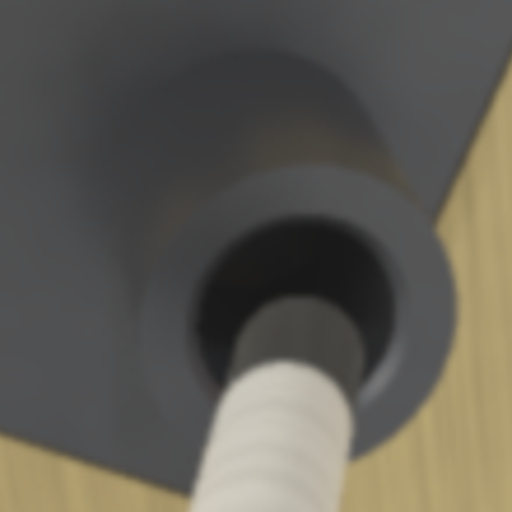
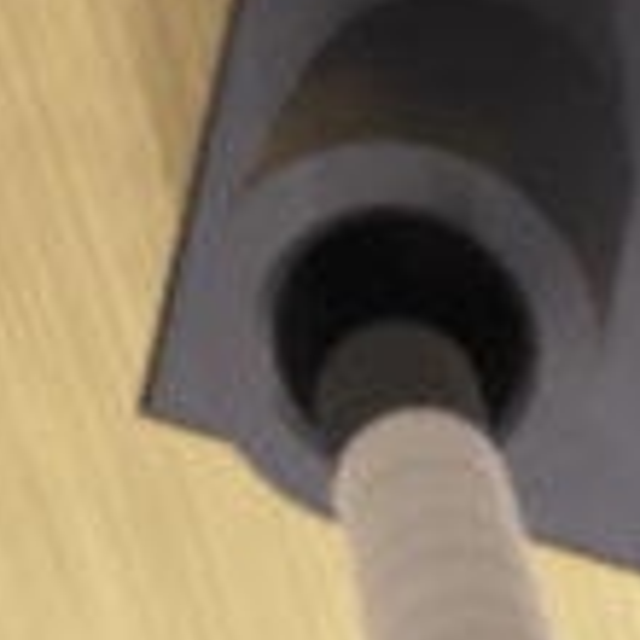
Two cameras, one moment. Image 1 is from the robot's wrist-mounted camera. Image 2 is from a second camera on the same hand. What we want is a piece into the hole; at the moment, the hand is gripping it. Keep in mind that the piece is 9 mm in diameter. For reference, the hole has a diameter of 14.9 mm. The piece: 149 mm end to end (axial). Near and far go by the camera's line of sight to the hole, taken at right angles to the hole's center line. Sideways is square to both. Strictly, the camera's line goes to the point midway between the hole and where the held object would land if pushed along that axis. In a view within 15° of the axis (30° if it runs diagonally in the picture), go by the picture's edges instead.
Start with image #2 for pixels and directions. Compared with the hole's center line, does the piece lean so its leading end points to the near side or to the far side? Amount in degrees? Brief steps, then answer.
Leading end at (395,394)
30 mm back along its center line: (449,604)
If it were straight, that would be at (323,609)
The difference has a component of 43.2 px to the near side
At about 18.79 px/mm, that's 43.2 / 18.79 = 2.3 mm
Its rear end leans asin(2.3 / 30) = 4° that way, so its leading end points to the far side
Answer: 4° to the far side

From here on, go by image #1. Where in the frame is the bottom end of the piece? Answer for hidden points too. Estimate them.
(300,354)

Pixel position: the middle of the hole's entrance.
(297,326)

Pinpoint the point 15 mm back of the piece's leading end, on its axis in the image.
(283,429)

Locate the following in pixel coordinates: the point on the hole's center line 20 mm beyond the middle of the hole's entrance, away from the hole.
(335,424)

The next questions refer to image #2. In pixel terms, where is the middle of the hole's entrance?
(396,347)

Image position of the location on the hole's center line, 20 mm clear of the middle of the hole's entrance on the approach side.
(352,475)

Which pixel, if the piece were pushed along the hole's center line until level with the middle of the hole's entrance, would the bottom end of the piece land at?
(409,352)

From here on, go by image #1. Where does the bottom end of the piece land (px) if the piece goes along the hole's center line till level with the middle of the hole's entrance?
(288,322)

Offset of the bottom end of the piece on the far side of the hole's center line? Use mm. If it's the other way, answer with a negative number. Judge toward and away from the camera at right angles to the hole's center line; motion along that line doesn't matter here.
-0.6
